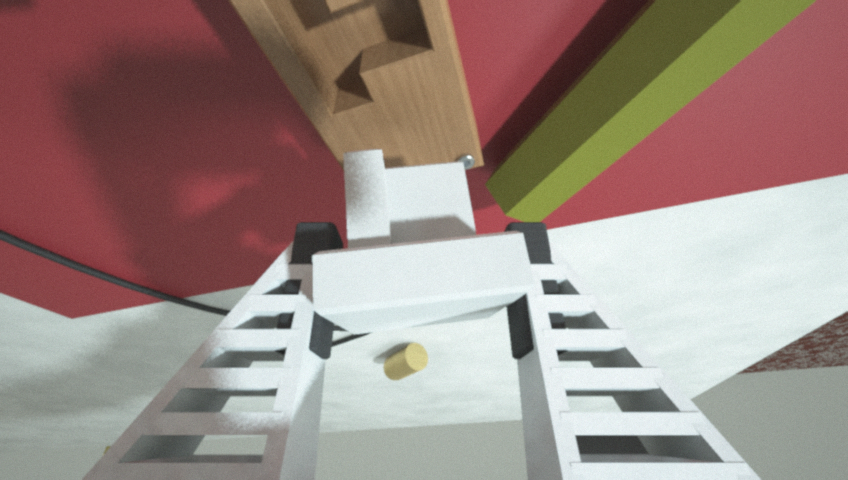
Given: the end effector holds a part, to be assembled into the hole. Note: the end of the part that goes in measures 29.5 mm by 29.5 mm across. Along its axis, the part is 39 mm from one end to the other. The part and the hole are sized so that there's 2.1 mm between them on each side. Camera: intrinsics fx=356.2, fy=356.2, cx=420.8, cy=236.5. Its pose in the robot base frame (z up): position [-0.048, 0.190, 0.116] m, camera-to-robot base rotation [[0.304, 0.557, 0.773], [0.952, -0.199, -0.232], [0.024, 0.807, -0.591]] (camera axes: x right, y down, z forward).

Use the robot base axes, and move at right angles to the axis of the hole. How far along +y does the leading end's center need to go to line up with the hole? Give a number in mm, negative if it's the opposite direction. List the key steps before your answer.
Move right ≈ -14.6 mm, along [0.43, 0.90, 0.00]
Move farther from the camera ≈ -24.2 mm, along [0.90, -0.43, 0.00]
y: -14.6 × 0.9 + -24.2 × -0.43 = -2.7 mm
Answer: -2.7
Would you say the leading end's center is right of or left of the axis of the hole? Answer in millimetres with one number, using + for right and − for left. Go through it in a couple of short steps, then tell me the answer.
Leading end at [406, 174], hole at [359, 41]
Gap along the axis ≈ 20.5 mm
Pushed straight in, it lands at [406, 128]
Its miss has a component of 52.6 px right
Scale that way ≈ 3.6 px/mm
Offset = 52.6 / 3.6 = 14.6 mm
Answer: 14.6
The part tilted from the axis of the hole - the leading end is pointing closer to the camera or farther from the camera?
closer
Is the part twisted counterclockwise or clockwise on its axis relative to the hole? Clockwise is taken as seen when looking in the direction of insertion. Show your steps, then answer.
Across its leading end, its midline runs from [357, 179] to [455, 170]
Matched to the hole, that would run from [362, 186] to [454, 162]
So it's rolled about 18° clockwise
Answer: clockwise
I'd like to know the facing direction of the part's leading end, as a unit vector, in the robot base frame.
[-0.29, -0.01, -0.96]
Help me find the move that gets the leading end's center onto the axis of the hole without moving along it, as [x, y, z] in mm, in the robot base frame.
[-28.1, -2.7, 0.0]
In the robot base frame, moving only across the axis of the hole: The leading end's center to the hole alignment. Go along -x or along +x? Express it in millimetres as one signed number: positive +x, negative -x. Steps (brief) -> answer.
Move right ≈ -14.6 mm, along [0.43, 0.90, 0.00]
Move farther from the camera ≈ -24.2 mm, along [0.90, -0.43, 0.00]
x: -14.6 × 0.43 + -24.2 × 0.9 = -28.1 mm
Answer: -28.1
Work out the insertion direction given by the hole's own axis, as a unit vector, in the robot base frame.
[0.00, 0.00, -1.00]
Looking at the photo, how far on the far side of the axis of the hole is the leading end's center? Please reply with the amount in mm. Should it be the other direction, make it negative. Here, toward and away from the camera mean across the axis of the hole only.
24.2
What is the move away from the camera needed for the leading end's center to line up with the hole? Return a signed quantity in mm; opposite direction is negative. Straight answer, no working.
-24.2
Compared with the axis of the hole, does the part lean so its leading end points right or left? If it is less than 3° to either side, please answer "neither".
left
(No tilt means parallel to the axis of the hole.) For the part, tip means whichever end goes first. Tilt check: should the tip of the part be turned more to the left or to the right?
right
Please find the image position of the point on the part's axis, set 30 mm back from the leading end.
[419, 280]
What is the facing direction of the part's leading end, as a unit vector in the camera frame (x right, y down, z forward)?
[-0.12, -0.93, 0.34]
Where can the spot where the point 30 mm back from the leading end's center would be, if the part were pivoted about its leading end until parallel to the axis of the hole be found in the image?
[407, 268]
